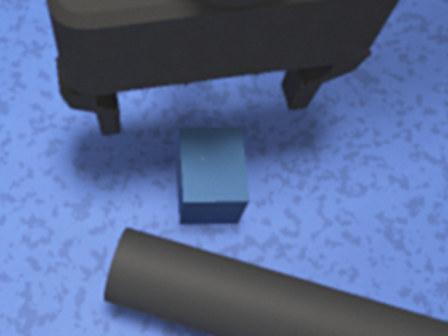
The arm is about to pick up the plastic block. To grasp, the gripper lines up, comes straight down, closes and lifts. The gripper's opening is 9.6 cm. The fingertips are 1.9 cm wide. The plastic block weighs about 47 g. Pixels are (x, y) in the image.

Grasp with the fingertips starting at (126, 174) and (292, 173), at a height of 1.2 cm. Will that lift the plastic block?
Yes
